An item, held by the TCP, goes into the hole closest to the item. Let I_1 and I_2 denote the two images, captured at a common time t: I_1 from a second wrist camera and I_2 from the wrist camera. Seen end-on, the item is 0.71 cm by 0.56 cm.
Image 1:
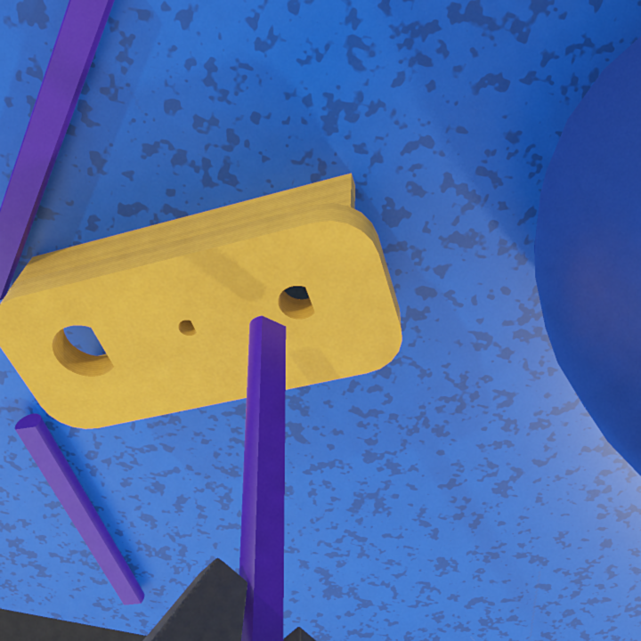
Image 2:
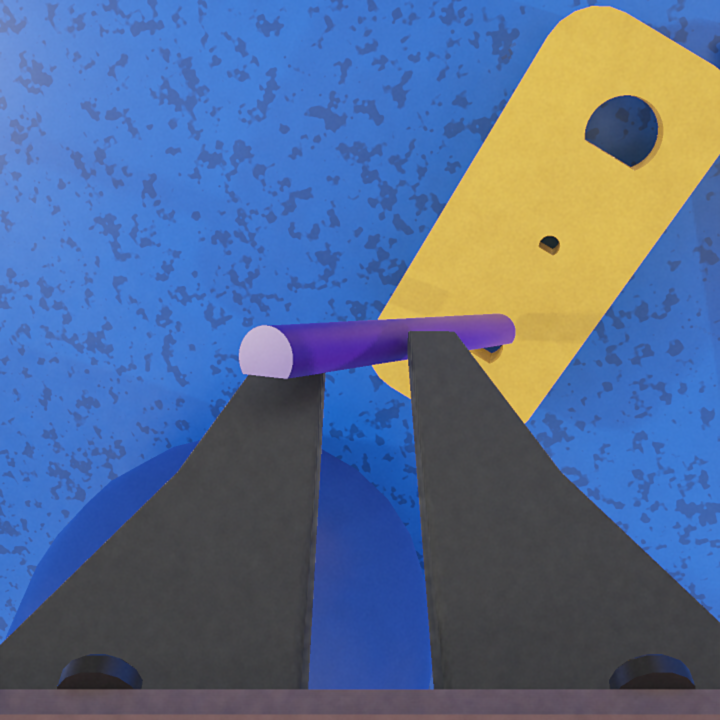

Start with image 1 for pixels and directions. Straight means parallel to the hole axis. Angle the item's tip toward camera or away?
away
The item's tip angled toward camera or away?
toward
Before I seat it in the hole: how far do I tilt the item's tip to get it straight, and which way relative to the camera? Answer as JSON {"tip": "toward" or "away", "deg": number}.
{"tip": "away", "deg": 20}
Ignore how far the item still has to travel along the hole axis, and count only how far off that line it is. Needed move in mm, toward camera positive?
2.2 mm
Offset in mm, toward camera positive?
-2.2 mm
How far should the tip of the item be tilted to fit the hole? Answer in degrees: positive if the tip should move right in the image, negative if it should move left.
+7°
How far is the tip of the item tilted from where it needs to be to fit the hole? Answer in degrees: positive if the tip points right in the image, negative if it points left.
-7°
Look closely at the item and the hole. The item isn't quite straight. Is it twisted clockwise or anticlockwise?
anticlockwise
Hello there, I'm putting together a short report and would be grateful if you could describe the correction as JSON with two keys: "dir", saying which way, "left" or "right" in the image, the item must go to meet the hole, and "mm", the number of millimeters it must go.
{"dir": "right", "mm": 5.3}
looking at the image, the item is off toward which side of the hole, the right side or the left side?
the left side
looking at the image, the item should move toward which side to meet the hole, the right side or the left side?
the right side
